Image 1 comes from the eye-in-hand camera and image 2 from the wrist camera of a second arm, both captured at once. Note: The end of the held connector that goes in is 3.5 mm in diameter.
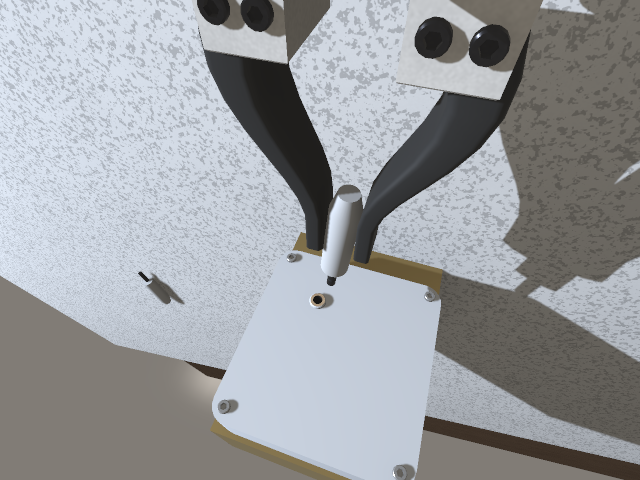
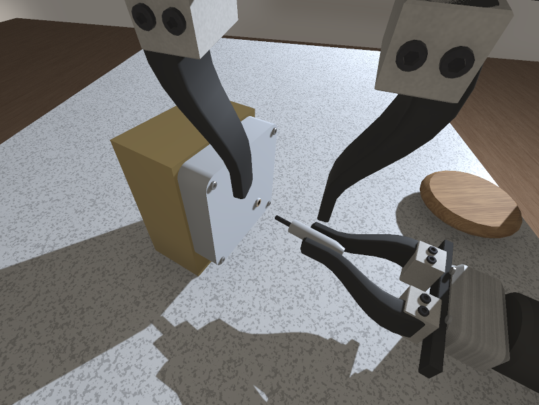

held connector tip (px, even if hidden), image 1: [330, 282]
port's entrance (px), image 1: [317, 299]
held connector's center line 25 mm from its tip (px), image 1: [337, 248]
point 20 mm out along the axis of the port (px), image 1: [317, 276]
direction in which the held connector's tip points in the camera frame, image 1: [-0.07, 0.57, 0.82]
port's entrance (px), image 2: [258, 202]
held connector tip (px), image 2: [275, 217]
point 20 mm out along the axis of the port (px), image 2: [281, 213]
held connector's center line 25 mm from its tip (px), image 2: [305, 232]
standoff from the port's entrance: 18 mm
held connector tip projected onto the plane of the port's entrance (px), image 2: [255, 207]
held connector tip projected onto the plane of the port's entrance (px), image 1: [330, 303]
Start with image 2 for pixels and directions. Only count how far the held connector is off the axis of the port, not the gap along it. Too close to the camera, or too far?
Too close.
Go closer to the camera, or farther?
Farther.
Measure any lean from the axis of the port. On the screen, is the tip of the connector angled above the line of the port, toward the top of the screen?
Yes
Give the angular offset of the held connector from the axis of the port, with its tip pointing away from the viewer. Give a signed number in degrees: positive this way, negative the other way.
3
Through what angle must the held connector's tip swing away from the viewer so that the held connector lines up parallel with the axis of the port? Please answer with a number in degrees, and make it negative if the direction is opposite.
-3
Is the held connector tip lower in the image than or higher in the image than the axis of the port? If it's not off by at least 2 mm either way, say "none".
lower
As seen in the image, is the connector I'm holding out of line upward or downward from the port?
downward
